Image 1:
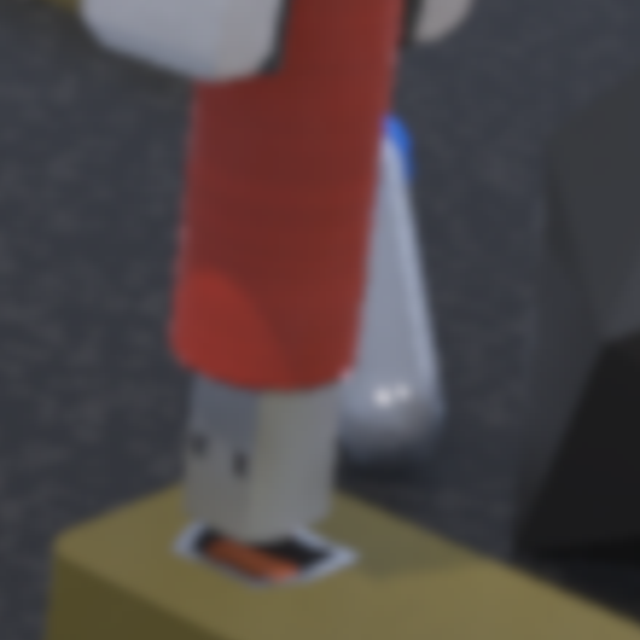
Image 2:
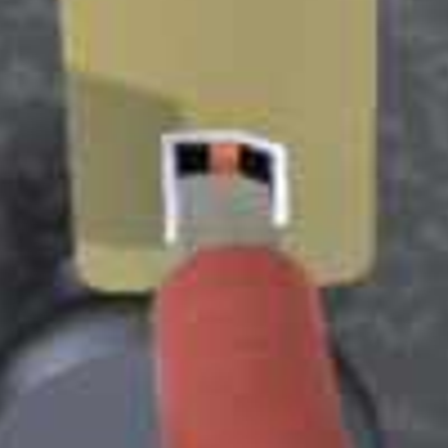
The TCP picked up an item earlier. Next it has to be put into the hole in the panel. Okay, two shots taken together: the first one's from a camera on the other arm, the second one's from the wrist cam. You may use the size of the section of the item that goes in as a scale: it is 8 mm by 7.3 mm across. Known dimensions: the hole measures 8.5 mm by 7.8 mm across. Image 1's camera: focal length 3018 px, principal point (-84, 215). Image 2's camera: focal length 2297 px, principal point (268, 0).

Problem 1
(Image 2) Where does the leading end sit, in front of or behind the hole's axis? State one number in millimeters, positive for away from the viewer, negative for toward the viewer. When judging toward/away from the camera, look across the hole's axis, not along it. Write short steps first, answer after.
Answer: Image 2: leading end at (222, 216), hole at (225, 186)
Image 1: leading end at (247, 513), hole at (256, 549)
Let g be the gap along the axis, d the offset away from image 2's camera, and s the offset to the right in image 2
s ≈ -0.3 mm
In image 2 it looks 2.3 mm out along the axis: 0.56 g + 0.83 d = 2.3
In image 1 it looks 2.3 mm out along the axis: 0.9 g + 0.24 d - 0.37 s = 2.3
Solving: g = 2.1 mm, d = 1.4 mm
So: 1.4
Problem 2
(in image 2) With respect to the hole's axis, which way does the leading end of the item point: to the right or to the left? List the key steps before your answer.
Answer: Leading end at (222, 216)
20 mm back along its center line: (244, 376)
If it were straight, that would be at (230, 378)
The difference has a component of 14.2 px to the right
At about 14.35 px/mm, that's 14.2 / 14.35 = 1.0 mm
Its back end leans asin(1.0 / 20) = 3° that way, so its leading end points to the left
So: Left
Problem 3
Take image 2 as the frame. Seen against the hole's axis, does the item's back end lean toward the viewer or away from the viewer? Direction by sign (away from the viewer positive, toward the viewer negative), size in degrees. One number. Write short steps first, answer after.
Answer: Leading end at (222, 216)
20 mm back along its center line: (244, 376)
If it were straight, that would be at (230, 378)
The difference has a component of 1.4 px toward the viewer
At about 11.39 px/mm, that's 1.4 / 11.39 = 0.1 mm
Its back end leans asin(0.1 / 20) = 0° that way
So: 0
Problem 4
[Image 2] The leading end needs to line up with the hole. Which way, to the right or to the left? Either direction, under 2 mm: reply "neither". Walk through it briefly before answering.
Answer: Leading end at (222, 216), hole at (225, 186)
Gap along the axis ≈ 2.1 mm
Pushed straight in, it lands at (221, 201)
Its miss has a component of 4.4 px to the left
Scale that way ≈ 12.83 px/mm
Offset = 4.4 / 12.83 = 0.3 mm
So: neither
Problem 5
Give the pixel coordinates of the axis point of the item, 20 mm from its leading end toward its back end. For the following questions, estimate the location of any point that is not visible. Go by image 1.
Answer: (275, 245)
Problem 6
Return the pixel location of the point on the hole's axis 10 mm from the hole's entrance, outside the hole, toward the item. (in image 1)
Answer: (274, 416)
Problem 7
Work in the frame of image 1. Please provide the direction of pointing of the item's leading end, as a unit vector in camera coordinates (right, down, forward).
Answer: [-0.05, 0.92, 0.39]
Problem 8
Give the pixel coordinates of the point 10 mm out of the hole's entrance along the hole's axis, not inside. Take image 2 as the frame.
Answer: (229, 261)
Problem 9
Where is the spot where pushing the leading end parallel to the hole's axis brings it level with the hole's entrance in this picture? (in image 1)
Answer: (243, 540)
